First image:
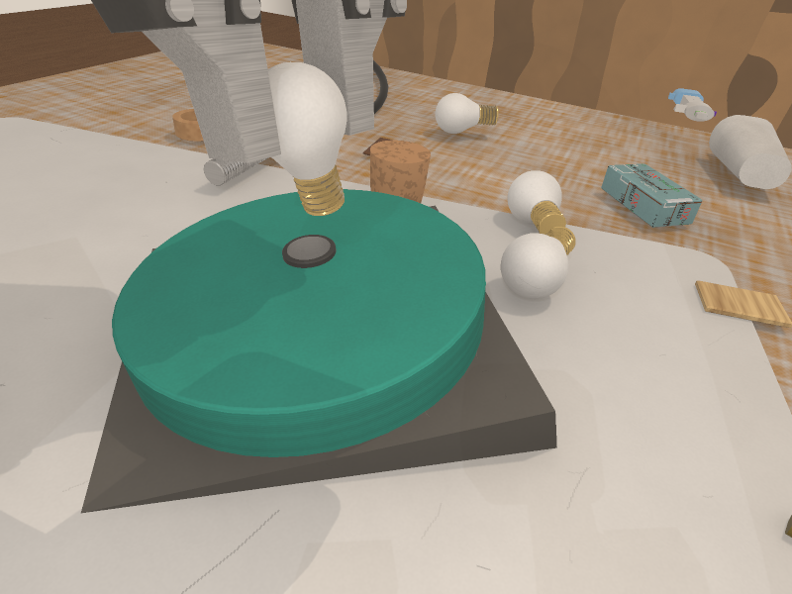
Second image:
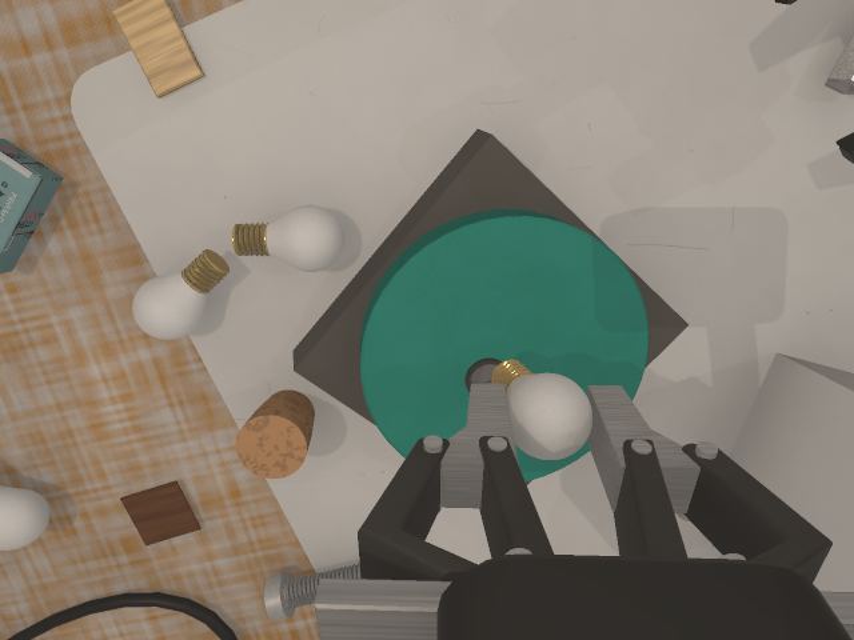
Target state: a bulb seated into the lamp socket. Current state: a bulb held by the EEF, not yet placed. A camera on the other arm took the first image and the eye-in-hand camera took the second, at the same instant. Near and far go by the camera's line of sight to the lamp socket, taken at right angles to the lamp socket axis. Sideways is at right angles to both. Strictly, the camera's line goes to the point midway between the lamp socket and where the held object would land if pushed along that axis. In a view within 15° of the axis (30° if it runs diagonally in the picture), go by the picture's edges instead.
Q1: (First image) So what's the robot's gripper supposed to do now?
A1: Tilt the bulb's tail end 7 degrees right and 7 degrees farther from the camera, pivoting on its leading end. Move the bulb 6.6 mm left and 9.5 mm farther from the camera. Then slide it straight in.

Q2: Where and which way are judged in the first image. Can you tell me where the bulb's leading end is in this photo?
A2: (324, 203)

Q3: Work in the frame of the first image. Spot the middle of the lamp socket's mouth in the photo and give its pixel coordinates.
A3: (308, 247)

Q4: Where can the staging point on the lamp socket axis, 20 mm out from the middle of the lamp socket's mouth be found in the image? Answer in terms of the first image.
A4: (298, 189)

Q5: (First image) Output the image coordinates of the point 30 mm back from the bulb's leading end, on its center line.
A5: (293, 101)

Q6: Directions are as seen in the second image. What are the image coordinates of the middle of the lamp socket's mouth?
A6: (488, 381)

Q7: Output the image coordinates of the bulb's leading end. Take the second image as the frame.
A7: (507, 375)

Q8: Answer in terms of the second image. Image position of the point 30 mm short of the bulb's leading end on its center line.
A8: (554, 422)

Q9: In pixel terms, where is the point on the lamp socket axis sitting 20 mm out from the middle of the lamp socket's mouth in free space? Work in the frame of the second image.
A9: (502, 408)

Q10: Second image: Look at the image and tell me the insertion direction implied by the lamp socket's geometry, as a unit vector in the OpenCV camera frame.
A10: [-0.12, -0.35, 0.93]

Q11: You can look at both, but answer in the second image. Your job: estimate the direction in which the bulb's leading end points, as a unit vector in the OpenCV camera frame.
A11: [-0.29, -0.33, 0.90]

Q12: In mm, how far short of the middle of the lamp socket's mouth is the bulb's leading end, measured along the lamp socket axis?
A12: 19.1 mm

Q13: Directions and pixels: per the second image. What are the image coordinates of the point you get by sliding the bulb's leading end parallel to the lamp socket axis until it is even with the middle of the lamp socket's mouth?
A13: (493, 351)

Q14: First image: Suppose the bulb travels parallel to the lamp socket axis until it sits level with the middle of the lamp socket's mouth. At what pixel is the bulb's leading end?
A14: (333, 261)

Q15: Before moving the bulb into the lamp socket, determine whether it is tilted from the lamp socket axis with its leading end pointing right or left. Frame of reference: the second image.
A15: left

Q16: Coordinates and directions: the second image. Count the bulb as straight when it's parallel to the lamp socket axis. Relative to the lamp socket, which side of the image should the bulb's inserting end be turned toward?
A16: Right
